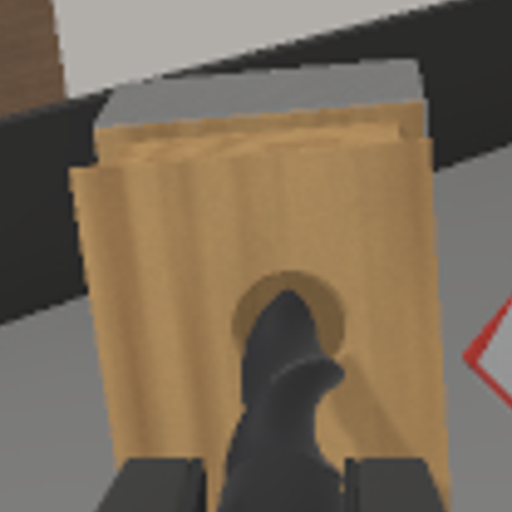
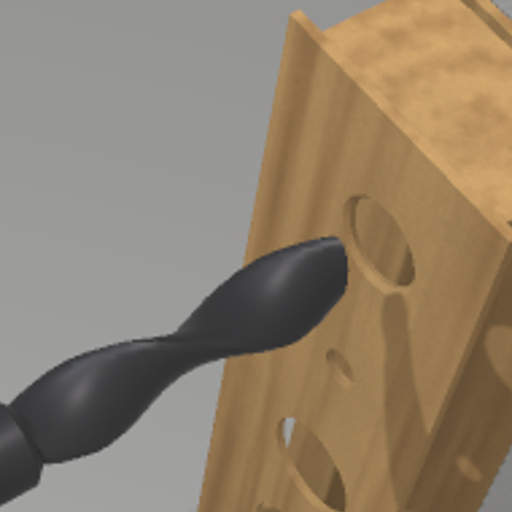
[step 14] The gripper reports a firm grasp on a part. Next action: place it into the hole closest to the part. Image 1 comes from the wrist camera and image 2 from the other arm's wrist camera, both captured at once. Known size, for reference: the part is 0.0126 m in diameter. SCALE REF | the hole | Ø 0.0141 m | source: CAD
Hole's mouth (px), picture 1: (291, 329)
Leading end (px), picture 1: (295, 336)
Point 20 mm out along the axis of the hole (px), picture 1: (287, 383)
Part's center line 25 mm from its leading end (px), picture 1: (290, 408)
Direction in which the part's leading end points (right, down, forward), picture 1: [0.00, -0.47, 0.88]
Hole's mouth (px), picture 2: (377, 246)
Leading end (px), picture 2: (334, 269)
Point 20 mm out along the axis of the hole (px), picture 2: (262, 308)
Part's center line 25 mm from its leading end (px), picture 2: (186, 349)
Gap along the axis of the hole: 9 mm
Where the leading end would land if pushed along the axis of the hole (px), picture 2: (384, 242)
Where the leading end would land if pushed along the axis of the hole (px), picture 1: (297, 314)
